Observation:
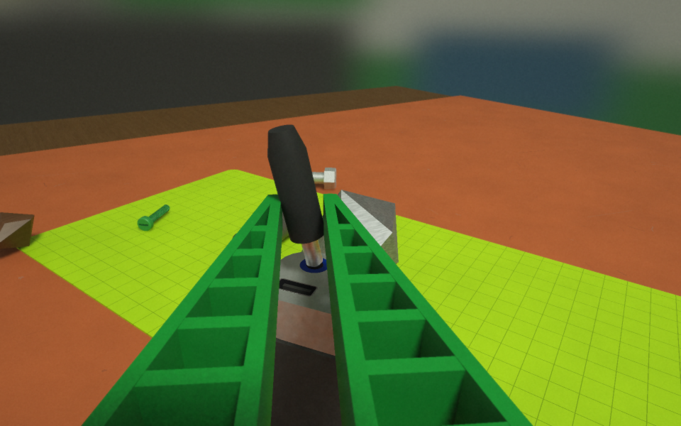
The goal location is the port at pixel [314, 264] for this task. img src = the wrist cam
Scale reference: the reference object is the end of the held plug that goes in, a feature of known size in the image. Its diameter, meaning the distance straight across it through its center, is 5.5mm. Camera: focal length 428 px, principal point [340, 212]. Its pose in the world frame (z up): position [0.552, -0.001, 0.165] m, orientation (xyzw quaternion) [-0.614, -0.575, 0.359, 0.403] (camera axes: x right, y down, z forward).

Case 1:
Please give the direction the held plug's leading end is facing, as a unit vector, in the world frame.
[0.00, 0.21, -0.98]
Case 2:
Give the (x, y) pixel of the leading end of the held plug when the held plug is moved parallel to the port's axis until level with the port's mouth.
[315, 275]
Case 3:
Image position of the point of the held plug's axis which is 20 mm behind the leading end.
[301, 208]
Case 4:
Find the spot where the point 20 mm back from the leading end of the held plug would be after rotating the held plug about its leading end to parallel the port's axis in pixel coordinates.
[314, 207]
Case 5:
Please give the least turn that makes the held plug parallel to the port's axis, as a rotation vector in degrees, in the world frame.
[-12, 0, 0]
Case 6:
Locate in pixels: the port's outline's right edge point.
[323, 264]
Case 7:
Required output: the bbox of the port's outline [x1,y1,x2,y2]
[306, 260, 323, 269]
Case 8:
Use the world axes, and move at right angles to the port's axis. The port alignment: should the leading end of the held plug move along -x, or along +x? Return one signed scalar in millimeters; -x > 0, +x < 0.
7
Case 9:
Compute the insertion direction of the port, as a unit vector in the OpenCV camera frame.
[-0.02, 0.91, 0.42]
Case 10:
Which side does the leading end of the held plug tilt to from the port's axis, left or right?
Right
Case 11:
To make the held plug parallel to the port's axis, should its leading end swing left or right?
Left
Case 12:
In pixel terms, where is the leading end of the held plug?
[315, 263]
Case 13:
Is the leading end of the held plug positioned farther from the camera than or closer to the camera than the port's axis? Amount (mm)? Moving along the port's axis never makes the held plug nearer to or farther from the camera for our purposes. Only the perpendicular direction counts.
7 mm closer
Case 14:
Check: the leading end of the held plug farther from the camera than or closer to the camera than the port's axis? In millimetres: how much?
7 mm closer
